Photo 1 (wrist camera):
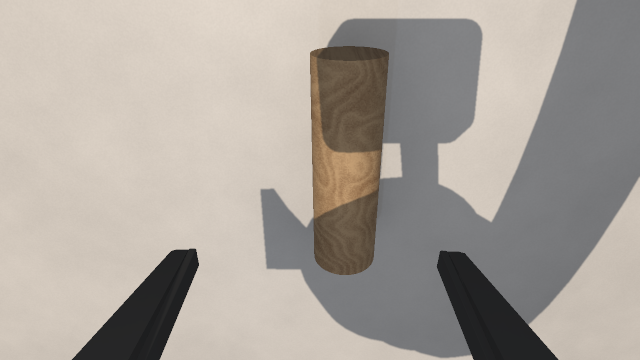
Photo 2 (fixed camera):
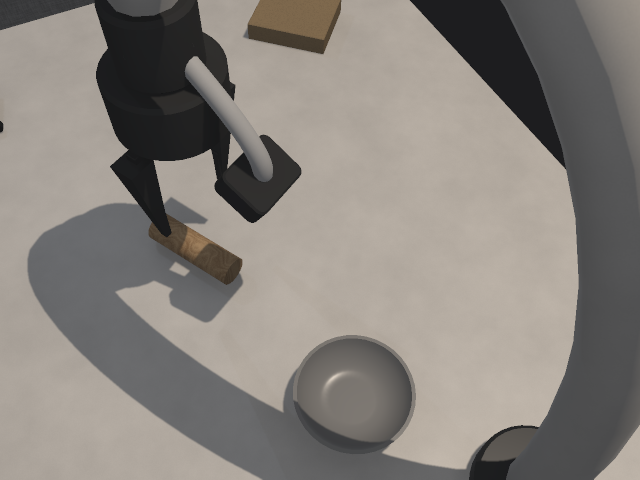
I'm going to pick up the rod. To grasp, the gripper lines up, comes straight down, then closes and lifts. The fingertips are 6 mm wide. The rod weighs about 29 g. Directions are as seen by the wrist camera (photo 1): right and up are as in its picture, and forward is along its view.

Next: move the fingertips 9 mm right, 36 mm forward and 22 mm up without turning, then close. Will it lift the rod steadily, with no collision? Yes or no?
No

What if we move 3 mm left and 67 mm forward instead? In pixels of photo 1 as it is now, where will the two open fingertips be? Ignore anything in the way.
(240, 225) and (384, 226)

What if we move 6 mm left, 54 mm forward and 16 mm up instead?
(224, 190) and (380, 192)
